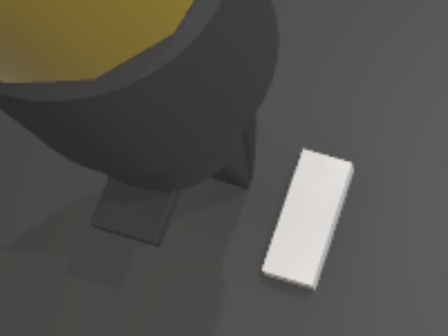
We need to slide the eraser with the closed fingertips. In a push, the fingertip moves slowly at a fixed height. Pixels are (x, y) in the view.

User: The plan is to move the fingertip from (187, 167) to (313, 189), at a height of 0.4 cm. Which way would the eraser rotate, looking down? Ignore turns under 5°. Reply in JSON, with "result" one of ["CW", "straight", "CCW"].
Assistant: {"result": "CW"}
